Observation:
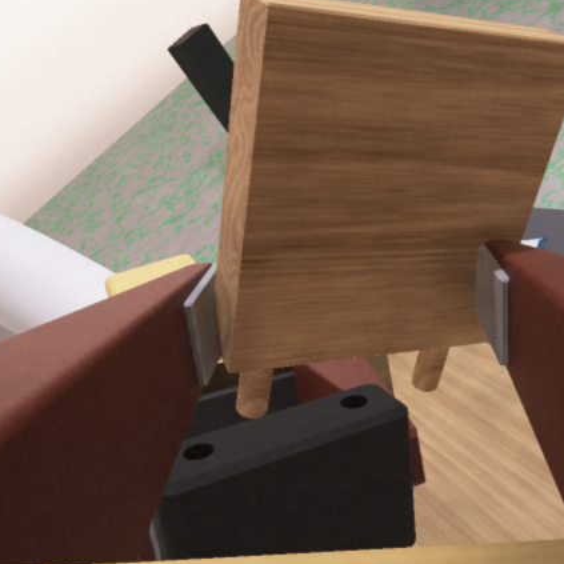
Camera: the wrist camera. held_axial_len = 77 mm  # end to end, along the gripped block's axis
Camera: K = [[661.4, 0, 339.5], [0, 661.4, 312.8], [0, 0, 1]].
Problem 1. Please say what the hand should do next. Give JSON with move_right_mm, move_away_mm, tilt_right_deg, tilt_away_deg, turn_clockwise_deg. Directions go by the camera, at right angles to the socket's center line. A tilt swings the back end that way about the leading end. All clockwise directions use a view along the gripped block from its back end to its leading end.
{"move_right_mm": -15.1, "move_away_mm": 16.9, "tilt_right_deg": -14, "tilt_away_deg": 13, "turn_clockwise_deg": -2}
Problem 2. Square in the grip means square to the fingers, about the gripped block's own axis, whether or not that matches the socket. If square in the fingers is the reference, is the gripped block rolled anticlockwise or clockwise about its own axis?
Anticlockwise
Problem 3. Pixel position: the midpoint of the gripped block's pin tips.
[342, 396]
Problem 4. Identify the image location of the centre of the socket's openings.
[280, 425]
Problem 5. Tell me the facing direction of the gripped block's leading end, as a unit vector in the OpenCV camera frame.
[-0.17, 0.84, 0.51]
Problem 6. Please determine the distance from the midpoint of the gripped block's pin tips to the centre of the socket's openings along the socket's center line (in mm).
14.3 mm
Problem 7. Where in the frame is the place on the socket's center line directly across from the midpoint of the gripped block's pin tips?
[273, 372]
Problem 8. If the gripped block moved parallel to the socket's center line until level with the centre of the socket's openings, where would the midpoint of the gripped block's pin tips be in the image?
[348, 453]
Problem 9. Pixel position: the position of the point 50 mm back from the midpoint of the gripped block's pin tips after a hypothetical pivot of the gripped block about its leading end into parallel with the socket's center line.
[320, 163]
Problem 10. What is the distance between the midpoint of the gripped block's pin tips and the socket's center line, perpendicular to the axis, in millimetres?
22.7 mm
